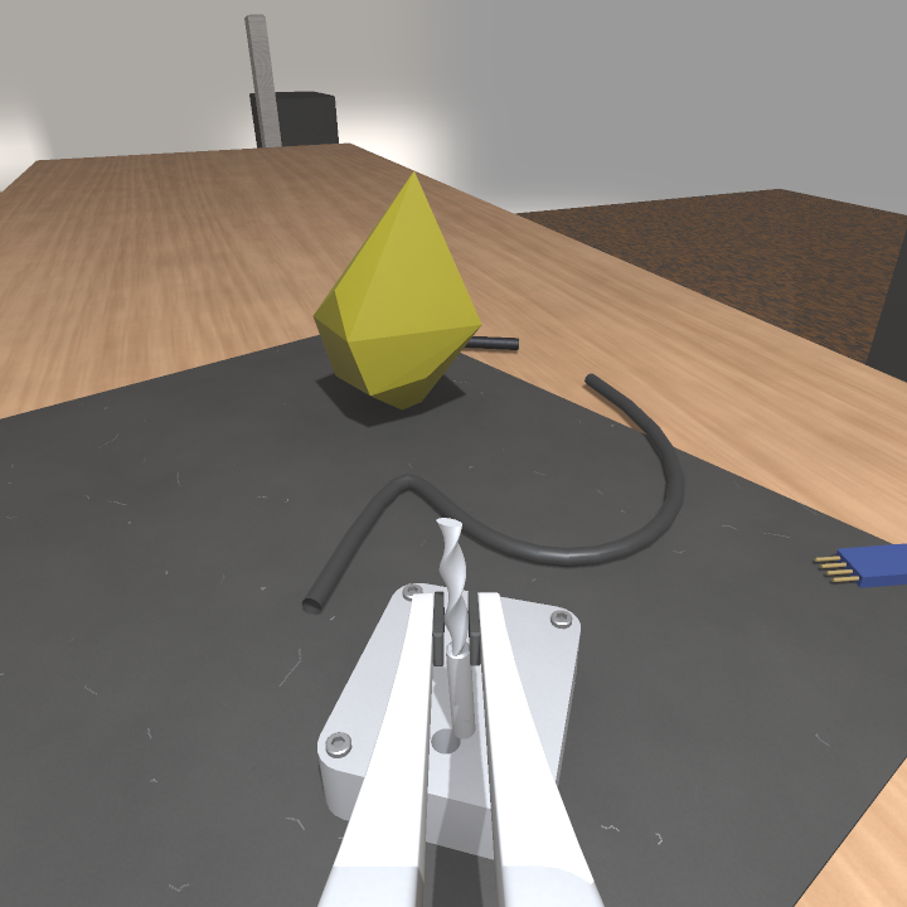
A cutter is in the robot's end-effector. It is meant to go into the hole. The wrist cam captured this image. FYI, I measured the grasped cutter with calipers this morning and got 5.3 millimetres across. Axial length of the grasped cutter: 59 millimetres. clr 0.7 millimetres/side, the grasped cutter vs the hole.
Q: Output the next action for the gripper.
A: Swing the cutter's top 2° right, pivoting on its leading end. Move the cutter 4.2 mm left and 2.5 mm towards the camera. Then slide it straight in.
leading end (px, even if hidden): [464, 730]
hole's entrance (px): [445, 741]
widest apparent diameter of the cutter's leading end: 18 px
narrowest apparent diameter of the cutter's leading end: 15 px
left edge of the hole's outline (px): [431, 741]
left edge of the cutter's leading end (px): [454, 731]
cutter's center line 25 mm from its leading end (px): [458, 652]
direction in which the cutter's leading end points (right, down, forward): [0.05, 0.86, 0.51]
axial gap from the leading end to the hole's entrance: 0.2 mm
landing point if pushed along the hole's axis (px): [464, 731]
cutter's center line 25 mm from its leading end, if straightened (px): [463, 651]
